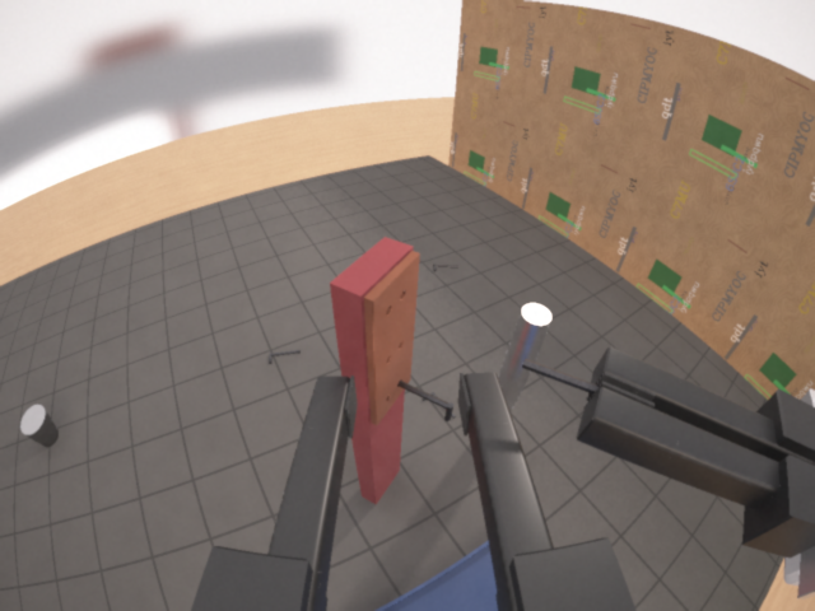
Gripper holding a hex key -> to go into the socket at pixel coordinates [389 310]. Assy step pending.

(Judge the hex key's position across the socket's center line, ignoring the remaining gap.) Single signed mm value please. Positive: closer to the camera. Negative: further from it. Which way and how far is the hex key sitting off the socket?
7.5
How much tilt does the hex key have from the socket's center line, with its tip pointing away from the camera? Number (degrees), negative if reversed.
-2
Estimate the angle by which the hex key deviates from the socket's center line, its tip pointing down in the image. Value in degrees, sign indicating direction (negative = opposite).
2
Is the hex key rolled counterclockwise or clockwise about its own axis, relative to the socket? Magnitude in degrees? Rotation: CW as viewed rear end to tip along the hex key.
Hard to tell from this view: somewhere between 43° clockwise and 14° counterclockwise. A closer look or another angle would help.
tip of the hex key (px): (523, 363)
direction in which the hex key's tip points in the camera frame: [-0.89, -0.33, 0.33]
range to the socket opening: 14.0 cm
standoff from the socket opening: 51.8 mm
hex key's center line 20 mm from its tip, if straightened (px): (580, 386)
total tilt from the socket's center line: 2°
